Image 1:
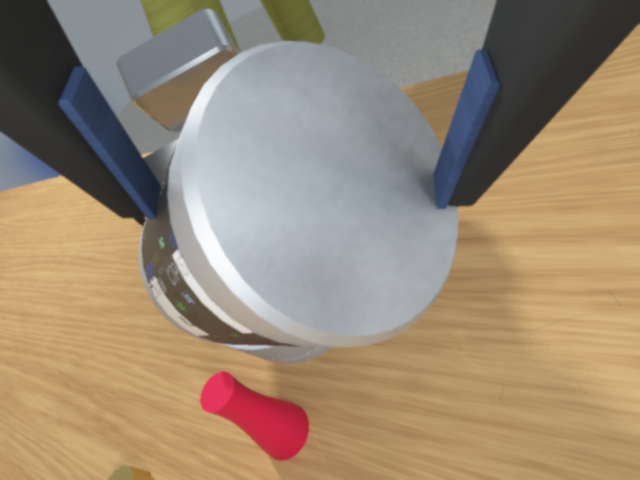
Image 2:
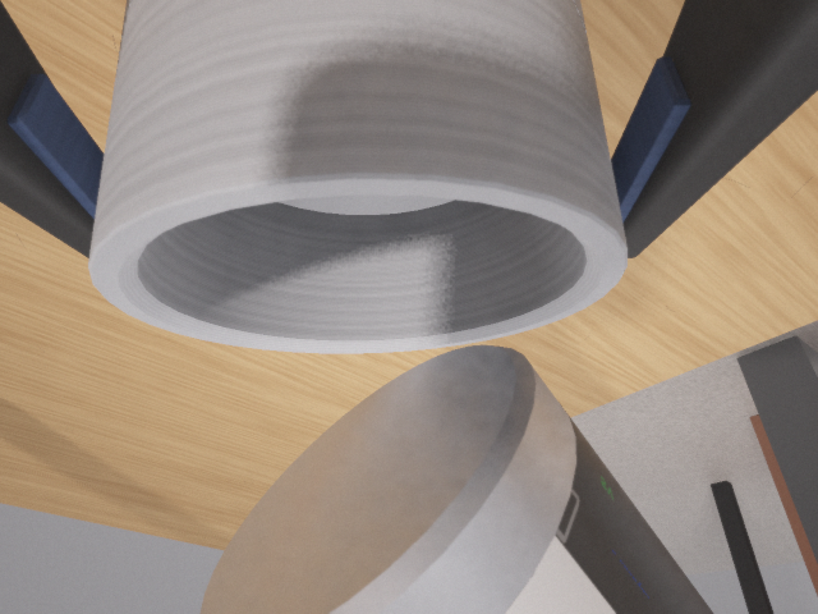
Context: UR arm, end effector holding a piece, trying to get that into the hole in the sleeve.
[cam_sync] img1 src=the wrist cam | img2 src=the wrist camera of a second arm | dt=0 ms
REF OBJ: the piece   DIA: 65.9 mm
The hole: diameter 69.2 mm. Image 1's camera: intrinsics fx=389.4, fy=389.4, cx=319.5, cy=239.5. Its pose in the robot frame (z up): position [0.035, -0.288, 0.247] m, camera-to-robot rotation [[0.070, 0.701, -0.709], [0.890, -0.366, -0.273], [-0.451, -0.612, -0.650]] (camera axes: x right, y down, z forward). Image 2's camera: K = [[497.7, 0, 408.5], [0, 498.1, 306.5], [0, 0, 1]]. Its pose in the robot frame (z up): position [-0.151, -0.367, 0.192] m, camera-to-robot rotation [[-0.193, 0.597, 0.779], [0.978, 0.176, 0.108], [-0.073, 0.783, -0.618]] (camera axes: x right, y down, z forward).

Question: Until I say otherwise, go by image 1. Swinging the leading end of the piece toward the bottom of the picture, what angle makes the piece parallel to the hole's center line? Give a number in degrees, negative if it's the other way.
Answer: 8
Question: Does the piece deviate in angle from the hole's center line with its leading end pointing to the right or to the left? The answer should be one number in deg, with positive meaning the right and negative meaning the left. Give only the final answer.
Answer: -42
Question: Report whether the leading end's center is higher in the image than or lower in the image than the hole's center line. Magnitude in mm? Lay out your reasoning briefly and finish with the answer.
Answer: Leading end at (232, 255), hole at (258, 258)
Gap along the axis ≈ 25.1 mm
Pushed straight in, it lands at (256, 276)
Its miss has a component of 17.7 px toward the bottom of the picture
Scale that way ≈ 2.12 px/mm
Offset = 17.7 / 2.12 = 8.3 mm
Final answer: lower, 8.3 mm
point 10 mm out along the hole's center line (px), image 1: (249, 250)
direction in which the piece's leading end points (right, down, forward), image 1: [-0.48, 0.22, 0.85]
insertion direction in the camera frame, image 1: [0.23, 0.40, 0.89]
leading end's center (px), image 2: (357, 463)
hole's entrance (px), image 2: (370, 305)
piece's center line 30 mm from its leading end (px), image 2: (462, 588)
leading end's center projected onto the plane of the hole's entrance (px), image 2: (355, 318)
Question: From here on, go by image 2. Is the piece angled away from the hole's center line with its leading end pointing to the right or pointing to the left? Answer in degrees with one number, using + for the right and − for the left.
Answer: -36
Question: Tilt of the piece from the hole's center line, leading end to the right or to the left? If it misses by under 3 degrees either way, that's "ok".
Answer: left
